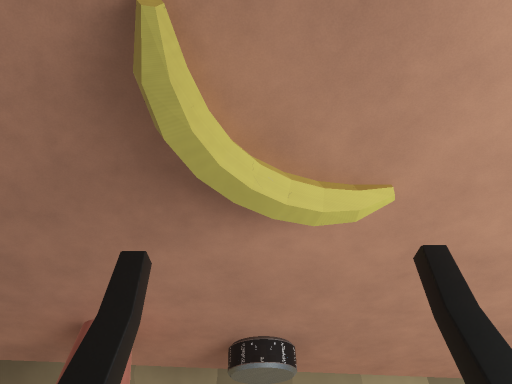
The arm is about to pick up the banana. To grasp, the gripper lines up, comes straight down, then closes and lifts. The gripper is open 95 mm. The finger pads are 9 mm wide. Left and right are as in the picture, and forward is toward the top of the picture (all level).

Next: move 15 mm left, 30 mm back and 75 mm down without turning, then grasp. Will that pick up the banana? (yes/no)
yes
